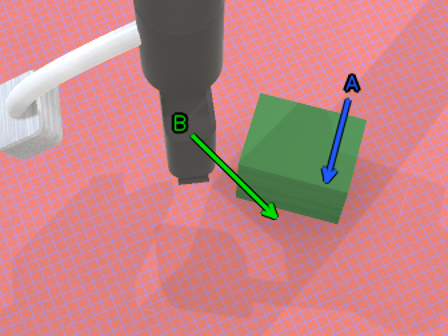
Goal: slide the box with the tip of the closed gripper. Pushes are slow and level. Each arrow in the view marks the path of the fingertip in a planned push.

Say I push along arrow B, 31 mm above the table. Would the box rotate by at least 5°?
Yes.
